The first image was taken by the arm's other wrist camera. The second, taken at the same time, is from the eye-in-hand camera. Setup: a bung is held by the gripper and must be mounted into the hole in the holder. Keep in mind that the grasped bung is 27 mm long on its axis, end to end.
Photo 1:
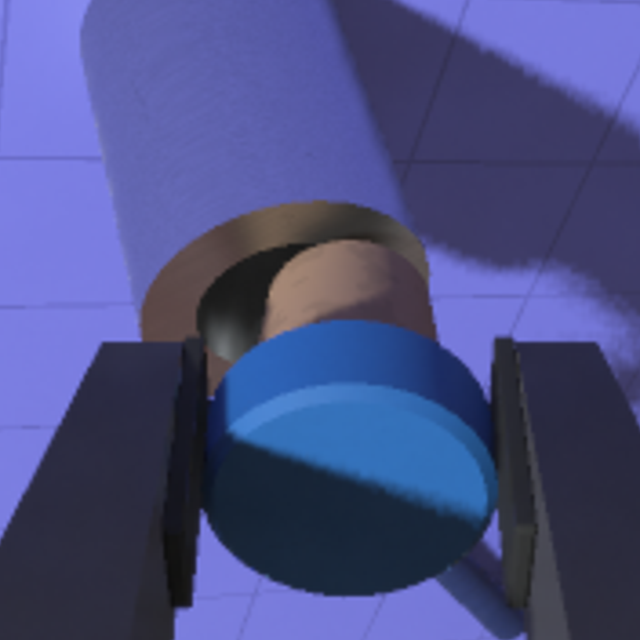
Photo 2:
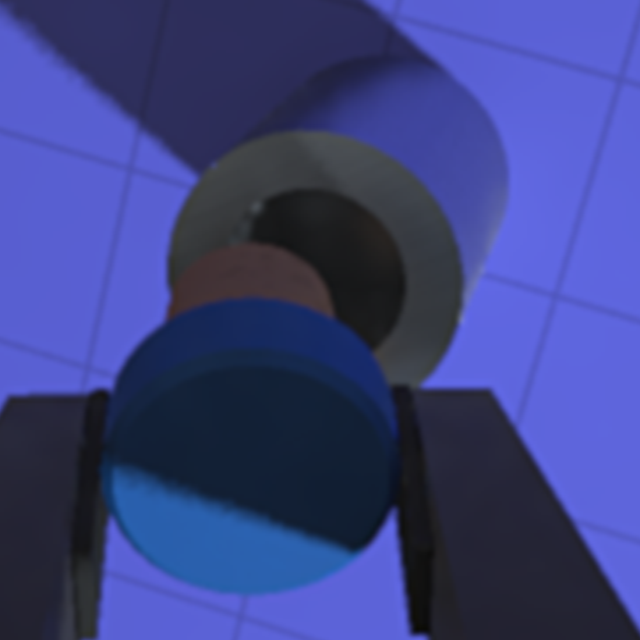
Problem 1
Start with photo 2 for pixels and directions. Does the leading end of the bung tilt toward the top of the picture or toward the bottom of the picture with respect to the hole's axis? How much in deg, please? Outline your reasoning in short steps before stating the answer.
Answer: Leading end at (249, 316)
20 mm back along its center line: (250, 438)
If it were straight, that would be at (193, 389)
The difference has a component of 48.7 px toward the bottom of the picture
At about 11.21 px/mm, that's 48.7 / 11.21 = 4.3 mm
Its back end leans asin(4.3 / 20) = 12° that way, so its leading end points toward the top of the picture
Answer: 12° up
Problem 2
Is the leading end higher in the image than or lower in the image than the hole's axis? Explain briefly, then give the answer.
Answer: Leading end at (249, 316), hole at (312, 280)
Gap along the axis ≈ 3.7 mm
Pushed straight in, it lands at (258, 304)
Its miss has a component of 28.1 px toward the bottom of the picture
Scale that way ≈ 10.11 px/mm
Offset = 28.1 / 10.11 = 2.8 mm
Answer: lower
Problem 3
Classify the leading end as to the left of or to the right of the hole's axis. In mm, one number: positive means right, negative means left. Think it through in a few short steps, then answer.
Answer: Leading end at (249, 316), hole at (312, 280)
Gap along the axis ≈ 3.7 mm
Pushed straight in, it lands at (258, 304)
Its miss has a component of 54.7 px left
Scale that way ≈ 10.31 px/mm
Offset = 54.7 / 10.31 = 5.3 mm
Answer: -5.3
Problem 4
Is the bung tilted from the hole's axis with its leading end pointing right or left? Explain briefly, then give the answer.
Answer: Leading end at (249, 316)
20 mm back along its center line: (250, 438)
If it were straight, that would be at (193, 389)
The difference has a component of 54.1 px right
At about 11.57 px/mm, that's 54.1 / 11.57 = 4.7 mm
Its back end leans asin(4.7 / 20) = 14° that way, so its leading end points left
Answer: left
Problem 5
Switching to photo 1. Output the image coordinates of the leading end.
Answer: (349, 307)
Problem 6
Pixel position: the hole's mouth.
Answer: (286, 307)
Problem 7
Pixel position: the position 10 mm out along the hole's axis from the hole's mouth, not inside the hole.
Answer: (309, 387)
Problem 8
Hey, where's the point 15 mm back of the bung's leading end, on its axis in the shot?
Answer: (349, 412)
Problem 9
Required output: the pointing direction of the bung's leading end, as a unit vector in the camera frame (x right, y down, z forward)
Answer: [0.00, -0.68, 0.74]
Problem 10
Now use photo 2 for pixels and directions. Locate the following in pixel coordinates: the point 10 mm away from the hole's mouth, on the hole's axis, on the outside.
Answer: (290, 312)
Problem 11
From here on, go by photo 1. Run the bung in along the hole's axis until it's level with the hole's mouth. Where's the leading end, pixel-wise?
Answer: (340, 278)
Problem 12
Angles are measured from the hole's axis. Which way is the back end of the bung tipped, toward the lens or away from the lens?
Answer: Toward the lens
